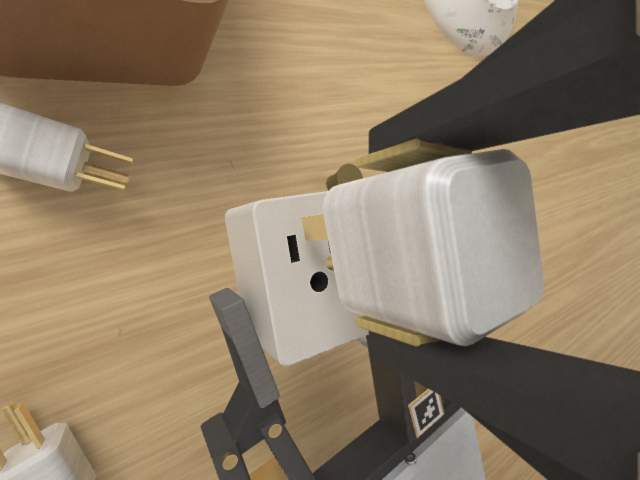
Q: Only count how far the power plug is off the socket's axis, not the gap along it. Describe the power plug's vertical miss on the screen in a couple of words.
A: Too far up

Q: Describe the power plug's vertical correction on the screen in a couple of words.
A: Move it down

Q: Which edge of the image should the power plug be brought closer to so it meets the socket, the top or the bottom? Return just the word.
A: bottom

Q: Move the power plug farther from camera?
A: No

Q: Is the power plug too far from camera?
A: Yes

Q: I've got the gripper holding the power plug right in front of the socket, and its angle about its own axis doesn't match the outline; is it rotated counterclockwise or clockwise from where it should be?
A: It's rotated 2.1° counterclockwise from where it should be.

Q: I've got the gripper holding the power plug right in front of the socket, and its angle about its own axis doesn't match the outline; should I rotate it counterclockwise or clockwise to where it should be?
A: Rotate it 2.1° clockwise.
